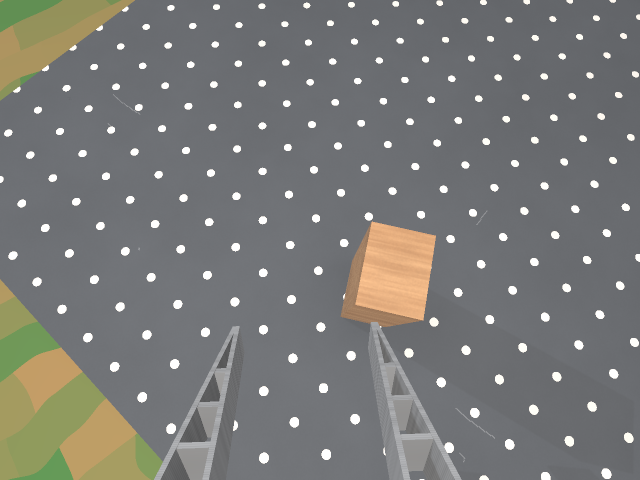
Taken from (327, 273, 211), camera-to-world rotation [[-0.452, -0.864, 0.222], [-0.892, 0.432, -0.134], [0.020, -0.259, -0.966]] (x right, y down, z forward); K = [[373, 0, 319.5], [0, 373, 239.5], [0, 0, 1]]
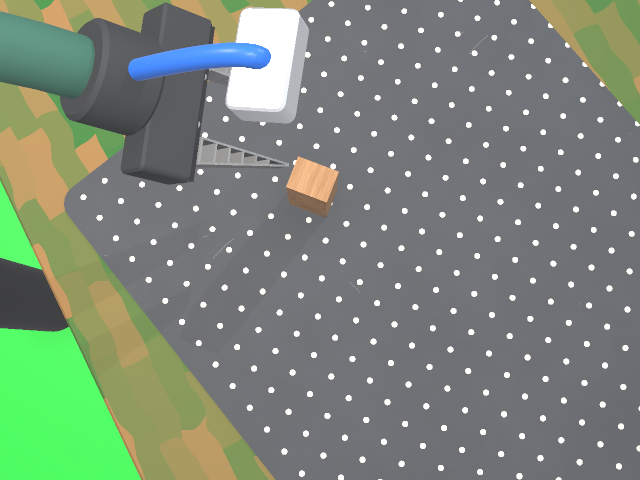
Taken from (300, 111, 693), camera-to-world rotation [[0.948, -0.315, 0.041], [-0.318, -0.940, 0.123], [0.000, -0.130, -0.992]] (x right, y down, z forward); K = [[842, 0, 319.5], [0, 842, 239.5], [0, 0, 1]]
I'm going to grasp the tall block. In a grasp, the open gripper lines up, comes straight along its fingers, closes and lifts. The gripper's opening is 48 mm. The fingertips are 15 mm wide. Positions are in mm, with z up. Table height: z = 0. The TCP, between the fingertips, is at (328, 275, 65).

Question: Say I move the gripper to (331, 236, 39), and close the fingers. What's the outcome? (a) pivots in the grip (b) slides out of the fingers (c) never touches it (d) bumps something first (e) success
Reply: e

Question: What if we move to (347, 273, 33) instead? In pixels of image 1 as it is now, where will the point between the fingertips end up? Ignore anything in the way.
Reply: (293, 300)

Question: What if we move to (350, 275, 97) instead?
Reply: (272, 271)
